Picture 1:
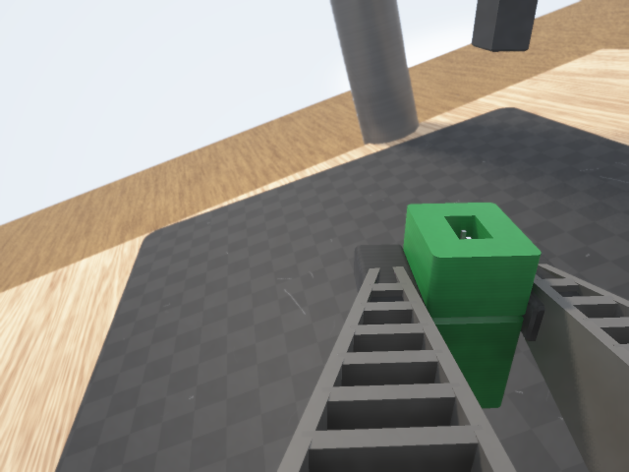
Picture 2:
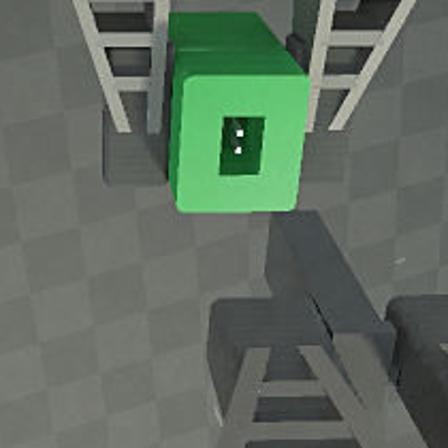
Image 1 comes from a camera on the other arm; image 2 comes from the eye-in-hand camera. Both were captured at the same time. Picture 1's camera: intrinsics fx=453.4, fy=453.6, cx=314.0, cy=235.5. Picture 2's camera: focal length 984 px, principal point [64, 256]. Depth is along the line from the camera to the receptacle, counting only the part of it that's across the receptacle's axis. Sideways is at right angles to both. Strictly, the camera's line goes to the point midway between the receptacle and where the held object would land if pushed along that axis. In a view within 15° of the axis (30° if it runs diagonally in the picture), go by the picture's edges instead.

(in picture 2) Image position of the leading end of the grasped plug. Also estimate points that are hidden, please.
[289, 241]
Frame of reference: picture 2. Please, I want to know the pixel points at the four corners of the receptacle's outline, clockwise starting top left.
[223, 116], [265, 115], [259, 175], [218, 175]
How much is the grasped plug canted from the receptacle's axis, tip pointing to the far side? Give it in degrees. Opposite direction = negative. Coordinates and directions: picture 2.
0
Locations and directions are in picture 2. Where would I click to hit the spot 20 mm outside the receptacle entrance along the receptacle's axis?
[273, 209]
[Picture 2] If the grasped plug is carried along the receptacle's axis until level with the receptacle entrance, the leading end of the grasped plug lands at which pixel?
[241, 146]
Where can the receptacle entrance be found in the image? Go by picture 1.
[467, 226]
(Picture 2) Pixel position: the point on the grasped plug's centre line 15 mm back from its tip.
[324, 312]
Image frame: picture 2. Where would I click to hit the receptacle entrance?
[241, 146]
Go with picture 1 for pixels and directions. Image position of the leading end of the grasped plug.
[497, 48]
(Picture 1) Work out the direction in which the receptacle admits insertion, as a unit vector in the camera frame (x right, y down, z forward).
[0.01, 0.88, 0.47]
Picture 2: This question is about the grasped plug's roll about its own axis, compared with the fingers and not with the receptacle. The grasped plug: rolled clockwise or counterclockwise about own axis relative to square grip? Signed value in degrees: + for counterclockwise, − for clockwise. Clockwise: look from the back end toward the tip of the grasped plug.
0
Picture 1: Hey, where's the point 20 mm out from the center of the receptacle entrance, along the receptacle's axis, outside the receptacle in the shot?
[487, 108]
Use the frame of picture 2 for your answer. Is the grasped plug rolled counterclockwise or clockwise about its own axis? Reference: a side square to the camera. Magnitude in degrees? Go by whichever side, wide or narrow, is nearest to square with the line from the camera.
29 deg clockwise
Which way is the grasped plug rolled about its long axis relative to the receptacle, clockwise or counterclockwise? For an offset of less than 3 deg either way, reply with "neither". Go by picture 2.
neither
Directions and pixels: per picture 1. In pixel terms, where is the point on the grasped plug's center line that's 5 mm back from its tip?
[504, 9]
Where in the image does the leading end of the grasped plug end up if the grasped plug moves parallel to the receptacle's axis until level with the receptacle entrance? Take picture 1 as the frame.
[467, 226]
